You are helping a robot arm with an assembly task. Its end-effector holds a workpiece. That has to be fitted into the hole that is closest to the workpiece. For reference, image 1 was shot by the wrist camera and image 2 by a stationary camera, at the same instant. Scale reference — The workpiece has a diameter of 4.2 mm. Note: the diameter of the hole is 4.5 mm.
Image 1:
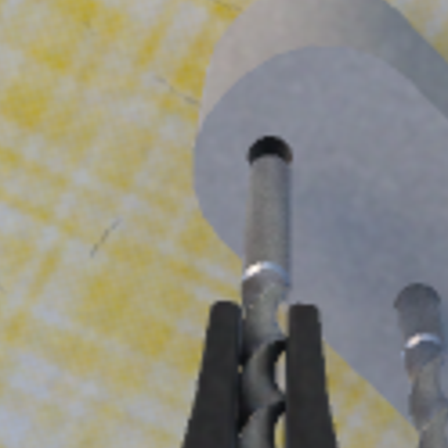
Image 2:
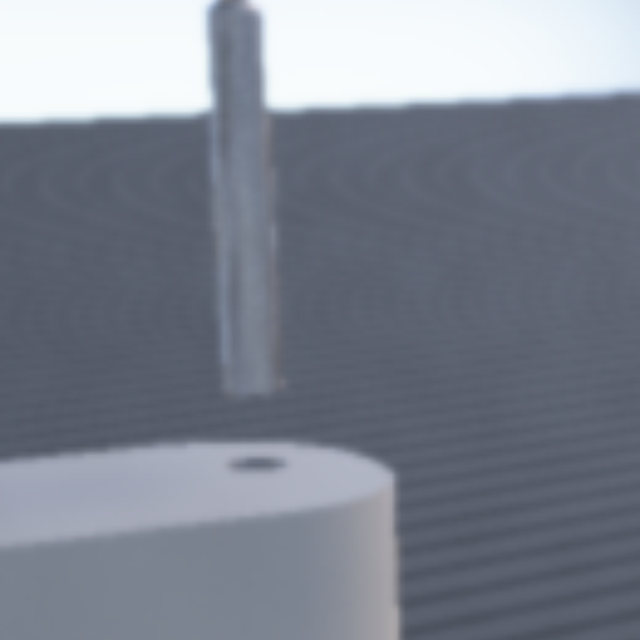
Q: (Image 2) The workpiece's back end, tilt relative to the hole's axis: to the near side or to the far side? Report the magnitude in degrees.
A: 0 deg
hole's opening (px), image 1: (269, 156)
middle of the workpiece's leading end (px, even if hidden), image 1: (269, 174)
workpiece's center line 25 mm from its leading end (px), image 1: (266, 271)
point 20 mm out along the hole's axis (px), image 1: (266, 228)
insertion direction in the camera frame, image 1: [-0.02, -0.31, 0.95]
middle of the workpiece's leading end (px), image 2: (253, 394)
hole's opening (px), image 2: (256, 464)
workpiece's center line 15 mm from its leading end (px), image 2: (243, 191)
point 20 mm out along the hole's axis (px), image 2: (243, 196)
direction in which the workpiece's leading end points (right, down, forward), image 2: [-0.02, 0.96, 0.29]
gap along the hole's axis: 5.3 mm
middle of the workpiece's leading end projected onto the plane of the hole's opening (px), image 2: (257, 464)
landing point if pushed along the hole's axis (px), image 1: (270, 156)
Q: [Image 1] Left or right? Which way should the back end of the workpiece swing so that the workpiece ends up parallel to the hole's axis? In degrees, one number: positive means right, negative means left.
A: 0
